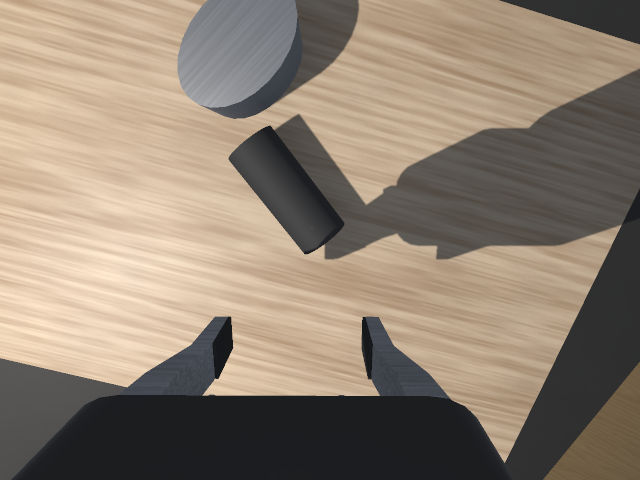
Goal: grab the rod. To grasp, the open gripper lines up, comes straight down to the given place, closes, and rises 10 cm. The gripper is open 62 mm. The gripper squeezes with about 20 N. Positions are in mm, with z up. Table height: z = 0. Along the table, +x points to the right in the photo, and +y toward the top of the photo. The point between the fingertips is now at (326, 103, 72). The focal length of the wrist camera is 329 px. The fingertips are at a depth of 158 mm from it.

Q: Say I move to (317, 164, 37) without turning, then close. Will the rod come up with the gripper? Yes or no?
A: No

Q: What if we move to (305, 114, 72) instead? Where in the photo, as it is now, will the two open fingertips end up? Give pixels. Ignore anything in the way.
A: (184, 311) and (316, 311)

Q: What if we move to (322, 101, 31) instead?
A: (242, 301) and (345, 301)

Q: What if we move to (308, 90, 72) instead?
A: (195, 357) and (322, 358)
